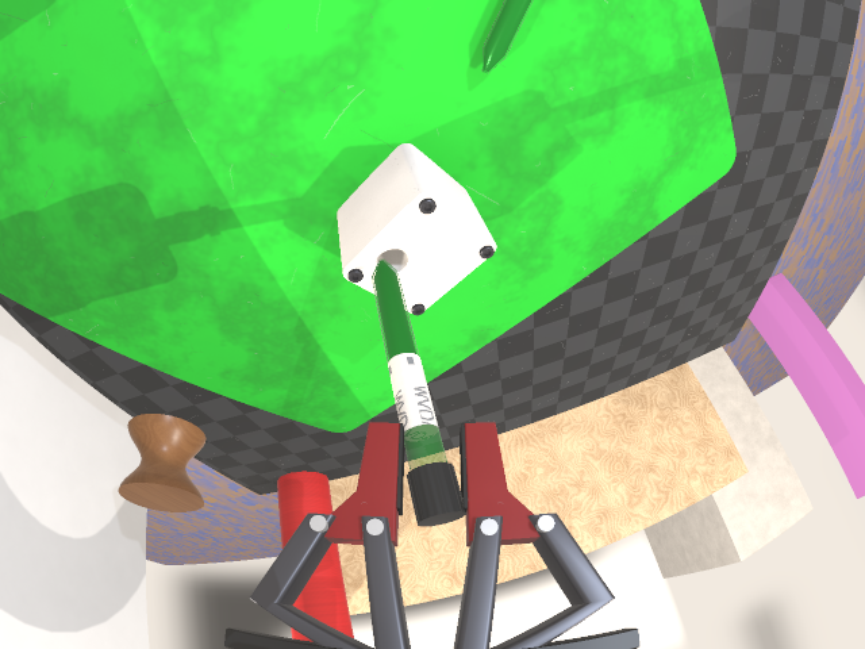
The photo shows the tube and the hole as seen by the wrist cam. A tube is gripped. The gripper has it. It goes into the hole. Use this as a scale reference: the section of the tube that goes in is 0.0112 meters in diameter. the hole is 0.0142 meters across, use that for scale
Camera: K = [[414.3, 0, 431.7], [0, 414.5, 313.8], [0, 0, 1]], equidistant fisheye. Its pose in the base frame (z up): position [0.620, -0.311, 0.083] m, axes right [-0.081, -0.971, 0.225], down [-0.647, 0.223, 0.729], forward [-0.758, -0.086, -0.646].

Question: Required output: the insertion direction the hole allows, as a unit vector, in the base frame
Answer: [0.00, 0.00, -1.00]
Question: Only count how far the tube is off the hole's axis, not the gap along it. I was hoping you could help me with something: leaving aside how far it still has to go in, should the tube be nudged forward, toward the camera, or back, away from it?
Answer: back
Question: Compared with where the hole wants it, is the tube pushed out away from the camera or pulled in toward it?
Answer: Pulled in
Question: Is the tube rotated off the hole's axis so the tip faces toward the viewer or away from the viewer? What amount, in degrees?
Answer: 0°
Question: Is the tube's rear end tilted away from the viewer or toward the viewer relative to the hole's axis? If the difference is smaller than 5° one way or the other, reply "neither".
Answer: neither
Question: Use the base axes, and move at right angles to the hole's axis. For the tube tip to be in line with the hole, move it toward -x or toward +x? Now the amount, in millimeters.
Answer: -x, 5.5 mm
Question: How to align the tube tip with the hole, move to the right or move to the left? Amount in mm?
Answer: right, 4.4 mm
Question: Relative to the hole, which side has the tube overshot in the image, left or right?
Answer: Left
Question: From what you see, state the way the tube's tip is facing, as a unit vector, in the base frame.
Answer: [0.00, 0.00, -1.00]
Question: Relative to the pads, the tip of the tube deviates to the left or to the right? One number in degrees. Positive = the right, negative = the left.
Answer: -13
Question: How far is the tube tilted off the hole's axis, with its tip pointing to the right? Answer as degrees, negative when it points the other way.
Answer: 0
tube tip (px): (381, 261)
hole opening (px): (392, 263)
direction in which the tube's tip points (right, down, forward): [-0.22, -0.73, 0.65]
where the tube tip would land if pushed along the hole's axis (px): (380, 256)
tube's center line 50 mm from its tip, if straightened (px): (402, 354)
